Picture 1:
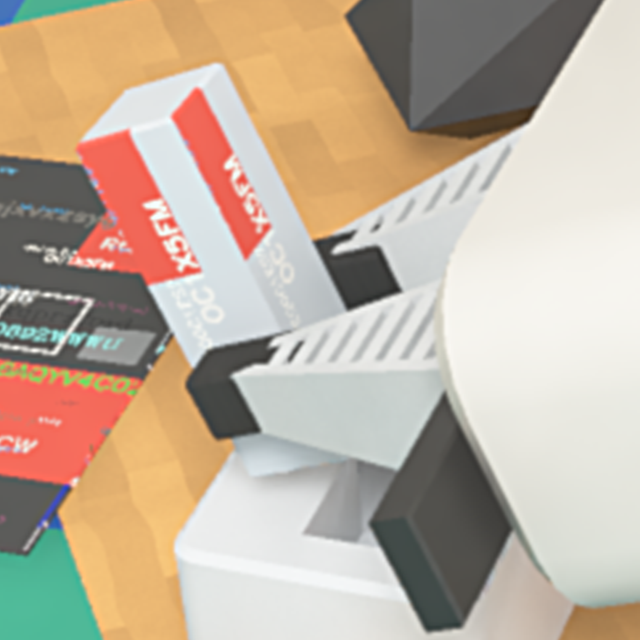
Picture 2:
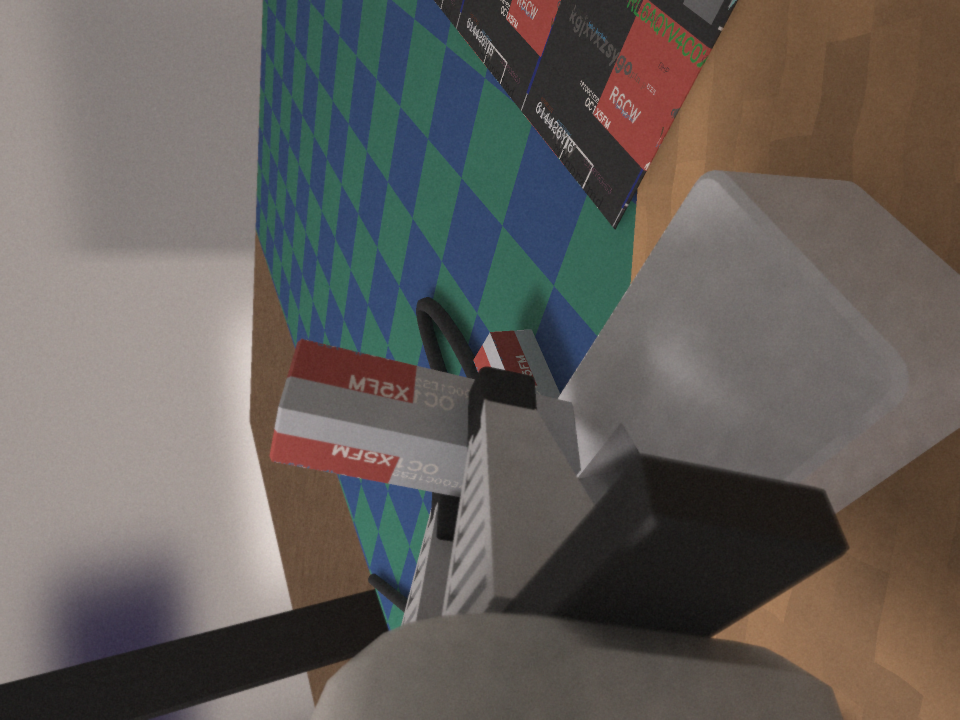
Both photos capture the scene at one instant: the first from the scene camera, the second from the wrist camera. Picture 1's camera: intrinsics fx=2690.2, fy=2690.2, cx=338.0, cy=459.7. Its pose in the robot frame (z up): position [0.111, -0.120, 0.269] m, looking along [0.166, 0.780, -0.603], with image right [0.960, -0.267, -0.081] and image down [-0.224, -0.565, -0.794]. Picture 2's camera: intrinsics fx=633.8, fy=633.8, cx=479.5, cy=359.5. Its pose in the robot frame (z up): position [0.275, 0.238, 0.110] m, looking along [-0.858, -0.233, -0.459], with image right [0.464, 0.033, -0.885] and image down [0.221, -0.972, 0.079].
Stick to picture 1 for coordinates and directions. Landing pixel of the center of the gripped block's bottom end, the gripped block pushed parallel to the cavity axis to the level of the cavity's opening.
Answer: x=327, y=489
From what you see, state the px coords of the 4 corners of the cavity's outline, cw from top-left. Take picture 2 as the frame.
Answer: x=621, y=422, x=679, y=519, x=623, y=570, x=576, y=478
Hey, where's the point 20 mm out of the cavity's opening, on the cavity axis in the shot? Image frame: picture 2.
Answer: x=540, y=516
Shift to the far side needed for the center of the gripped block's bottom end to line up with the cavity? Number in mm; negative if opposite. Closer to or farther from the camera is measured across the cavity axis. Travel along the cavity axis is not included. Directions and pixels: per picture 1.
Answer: -4
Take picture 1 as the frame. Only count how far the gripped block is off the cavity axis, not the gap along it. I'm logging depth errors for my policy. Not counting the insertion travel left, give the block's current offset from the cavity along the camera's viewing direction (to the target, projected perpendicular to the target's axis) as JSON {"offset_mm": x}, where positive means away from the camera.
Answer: {"offset_mm": 4}
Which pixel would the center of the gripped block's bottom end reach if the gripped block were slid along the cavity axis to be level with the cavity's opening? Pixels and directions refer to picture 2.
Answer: x=597, y=451
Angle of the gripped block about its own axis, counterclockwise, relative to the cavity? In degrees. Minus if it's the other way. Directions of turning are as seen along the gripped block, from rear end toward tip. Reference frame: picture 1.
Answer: 0
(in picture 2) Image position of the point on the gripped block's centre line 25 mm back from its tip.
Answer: x=445, y=433
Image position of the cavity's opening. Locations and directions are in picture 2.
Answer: x=622, y=497
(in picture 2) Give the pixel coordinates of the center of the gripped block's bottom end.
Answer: x=560, y=458
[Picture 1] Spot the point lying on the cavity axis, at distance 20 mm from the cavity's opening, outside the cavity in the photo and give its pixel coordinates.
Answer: x=389, y=390
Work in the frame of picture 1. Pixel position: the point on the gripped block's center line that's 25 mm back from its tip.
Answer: x=247, y=295
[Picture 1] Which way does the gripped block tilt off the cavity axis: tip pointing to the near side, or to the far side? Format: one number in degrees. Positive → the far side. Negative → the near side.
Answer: -11
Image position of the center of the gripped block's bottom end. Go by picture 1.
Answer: x=321, y=438
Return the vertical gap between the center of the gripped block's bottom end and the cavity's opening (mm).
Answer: 9
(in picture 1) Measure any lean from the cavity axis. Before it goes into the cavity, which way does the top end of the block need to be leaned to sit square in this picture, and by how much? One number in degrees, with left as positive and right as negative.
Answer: -20°
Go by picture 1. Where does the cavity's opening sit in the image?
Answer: x=398, y=501
